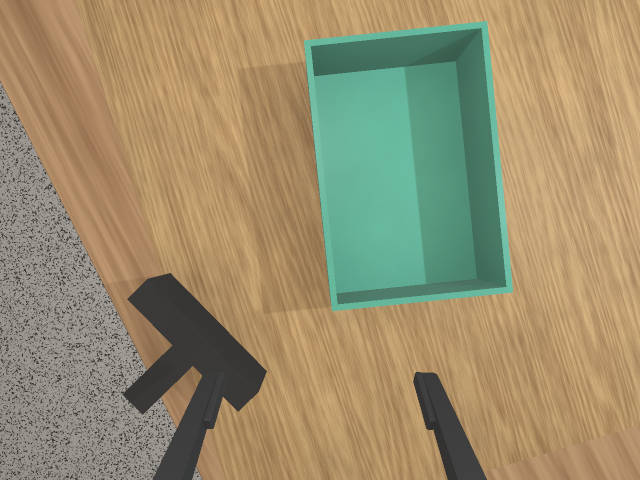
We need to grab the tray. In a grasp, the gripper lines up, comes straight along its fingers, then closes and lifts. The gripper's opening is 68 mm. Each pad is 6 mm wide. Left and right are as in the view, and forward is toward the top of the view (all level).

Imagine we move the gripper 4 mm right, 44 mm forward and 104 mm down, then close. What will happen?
It's held firmly, and lifts cleanly.
